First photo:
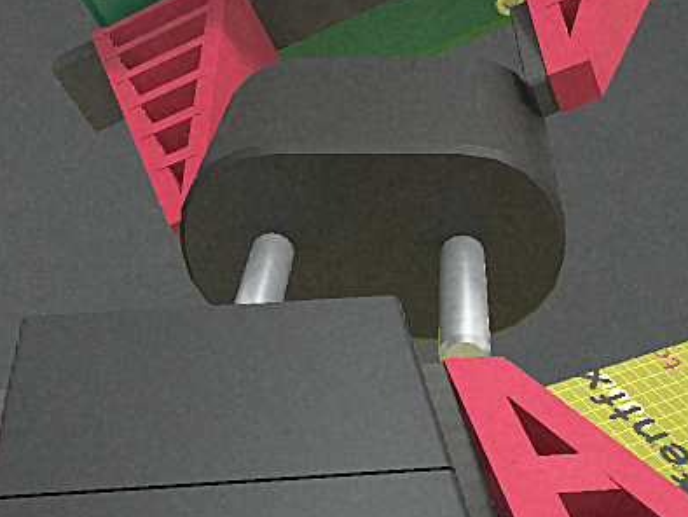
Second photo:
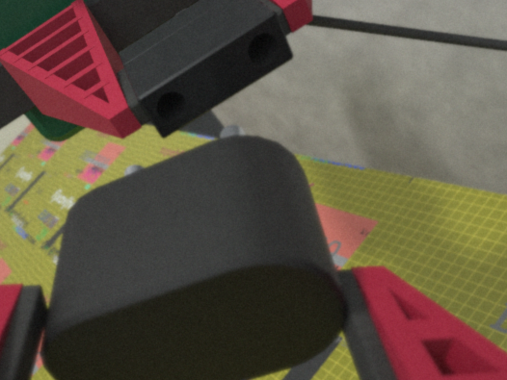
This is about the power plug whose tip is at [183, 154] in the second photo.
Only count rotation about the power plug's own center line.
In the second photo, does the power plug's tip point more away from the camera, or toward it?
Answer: Away

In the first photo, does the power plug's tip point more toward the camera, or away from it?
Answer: Toward

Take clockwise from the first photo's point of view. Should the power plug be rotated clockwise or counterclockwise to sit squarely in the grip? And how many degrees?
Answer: Counterclockwise, 23 degrees

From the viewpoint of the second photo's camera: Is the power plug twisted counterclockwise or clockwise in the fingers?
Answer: Counterclockwise
